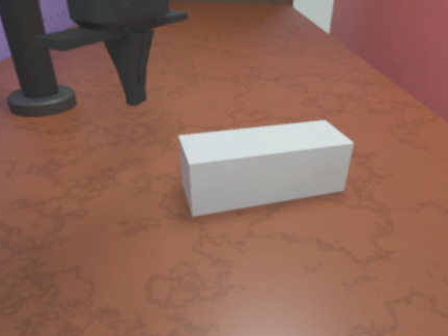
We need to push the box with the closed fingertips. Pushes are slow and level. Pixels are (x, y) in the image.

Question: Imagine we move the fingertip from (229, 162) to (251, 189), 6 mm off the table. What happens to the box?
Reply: It slides, and turns counterclockwise by about 30° (seen from above).
